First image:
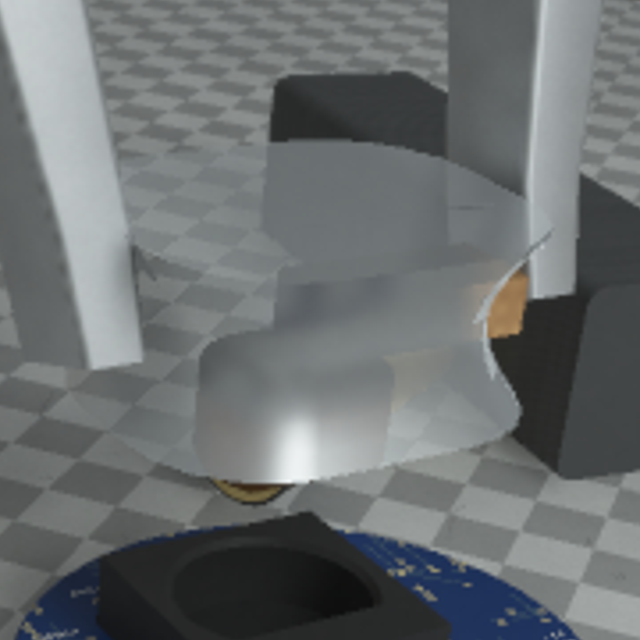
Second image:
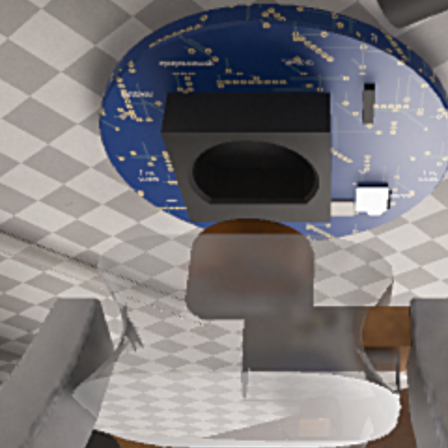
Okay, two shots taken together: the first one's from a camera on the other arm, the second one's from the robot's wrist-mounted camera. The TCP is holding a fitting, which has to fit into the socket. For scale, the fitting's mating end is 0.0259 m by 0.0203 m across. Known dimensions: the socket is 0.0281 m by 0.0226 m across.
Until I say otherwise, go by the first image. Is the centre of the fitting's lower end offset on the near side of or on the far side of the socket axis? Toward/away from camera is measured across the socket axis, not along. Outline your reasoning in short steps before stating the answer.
The first image: leading end at (287,457), socket at (274,589)
The second image: leading end at (253,249), socket at (253,181)
Let g be the gap along the axis, d the offset away from the first image's camera, and s the offset to the right in the first image
s ≈ -0.2 mm
In the first image it looks 17.8 mm out along the axis: 0.87 g + 0.5 d = 17.8
In the second image it looks 14.3 mm out along the axis: 0.82 g - 0.51 d + 0.26 s = 14.3
Solving: g = 19.0 mm, d = 2.5 mm
=> Far side

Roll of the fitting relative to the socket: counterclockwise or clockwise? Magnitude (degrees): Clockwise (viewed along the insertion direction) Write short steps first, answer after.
Across its leading end, its midline runs from (209,473) to (361,443)
Matched to the socket, that would run from (209,473) to (361,443)
So it's rolled about 0°
=> 0°
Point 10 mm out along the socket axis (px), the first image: (281,526)
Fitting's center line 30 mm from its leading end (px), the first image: (311,247)
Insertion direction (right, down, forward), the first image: [-0.10, 0.87, 0.47]
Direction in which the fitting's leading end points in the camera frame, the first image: [-0.10, 0.87, 0.47]
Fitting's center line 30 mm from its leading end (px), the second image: (243,386)
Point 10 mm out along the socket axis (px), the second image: (251,218)
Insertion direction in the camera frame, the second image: [0.00, -0.85, 0.53]
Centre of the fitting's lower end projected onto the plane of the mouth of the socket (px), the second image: (258,175)
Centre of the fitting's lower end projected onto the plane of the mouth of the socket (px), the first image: (273,580)

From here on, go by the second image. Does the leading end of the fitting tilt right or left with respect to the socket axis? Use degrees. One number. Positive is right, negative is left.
0
